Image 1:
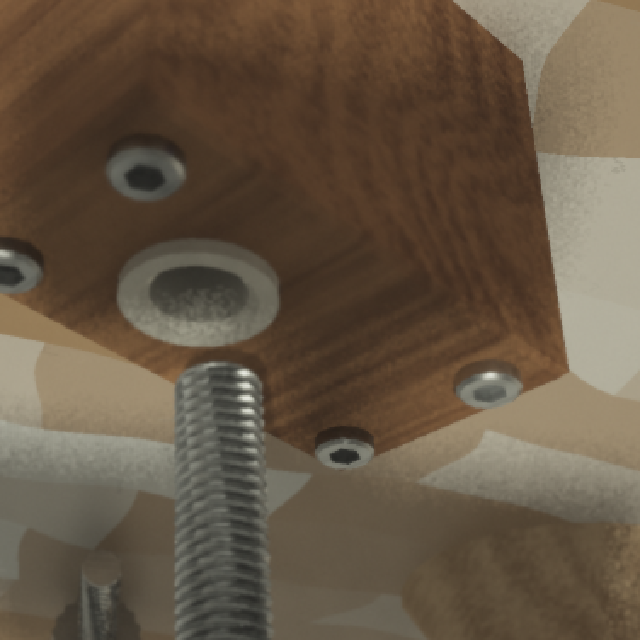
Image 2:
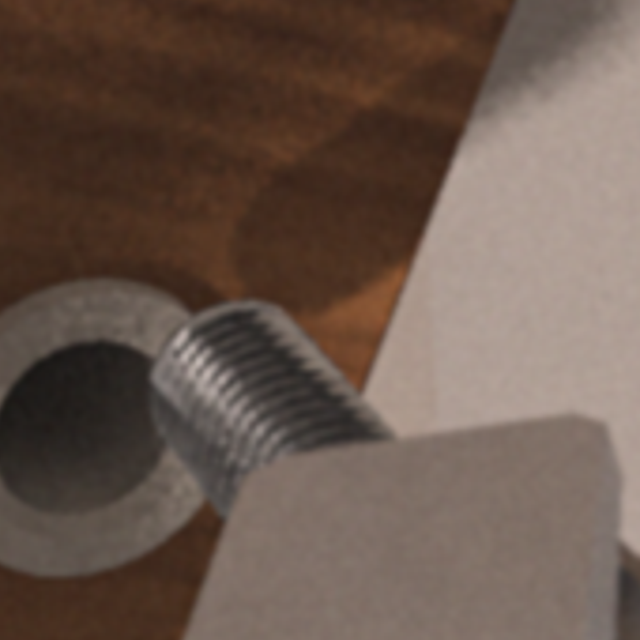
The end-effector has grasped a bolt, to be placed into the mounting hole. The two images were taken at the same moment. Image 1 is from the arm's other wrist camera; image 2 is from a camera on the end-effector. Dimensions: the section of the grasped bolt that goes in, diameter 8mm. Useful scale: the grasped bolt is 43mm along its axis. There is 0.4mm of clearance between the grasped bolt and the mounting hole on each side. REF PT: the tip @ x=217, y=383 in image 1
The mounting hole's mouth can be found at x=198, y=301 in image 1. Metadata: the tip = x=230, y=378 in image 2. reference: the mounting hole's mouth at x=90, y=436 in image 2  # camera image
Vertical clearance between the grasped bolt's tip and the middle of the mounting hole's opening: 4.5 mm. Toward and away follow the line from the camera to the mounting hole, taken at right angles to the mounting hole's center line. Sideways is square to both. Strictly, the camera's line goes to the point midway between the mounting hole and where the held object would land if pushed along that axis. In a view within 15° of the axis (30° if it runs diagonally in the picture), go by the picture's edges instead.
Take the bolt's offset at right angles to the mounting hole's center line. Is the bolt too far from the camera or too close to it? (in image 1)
Too far from the camera, by 6 mm.
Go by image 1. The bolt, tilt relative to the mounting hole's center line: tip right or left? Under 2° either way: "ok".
Left
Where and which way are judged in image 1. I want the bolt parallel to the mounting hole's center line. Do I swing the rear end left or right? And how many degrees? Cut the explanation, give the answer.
3° left
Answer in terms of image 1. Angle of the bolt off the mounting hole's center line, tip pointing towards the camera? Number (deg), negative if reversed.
-2
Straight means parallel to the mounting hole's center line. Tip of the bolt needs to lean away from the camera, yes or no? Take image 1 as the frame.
No
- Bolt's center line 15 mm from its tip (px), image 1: x=221, y=534
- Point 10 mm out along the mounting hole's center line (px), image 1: x=193, y=399
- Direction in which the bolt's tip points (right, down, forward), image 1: [0.00, -0.78, 0.62]
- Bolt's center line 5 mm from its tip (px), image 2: x=266, y=424
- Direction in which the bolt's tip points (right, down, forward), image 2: [-0.40, -0.30, 0.86]
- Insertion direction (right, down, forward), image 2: [-0.45, -0.33, 0.83]
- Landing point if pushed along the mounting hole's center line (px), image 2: x=193, y=337
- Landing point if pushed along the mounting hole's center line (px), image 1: x=219, y=341
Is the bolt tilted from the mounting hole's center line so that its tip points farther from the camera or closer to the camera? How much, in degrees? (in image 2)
3° farther
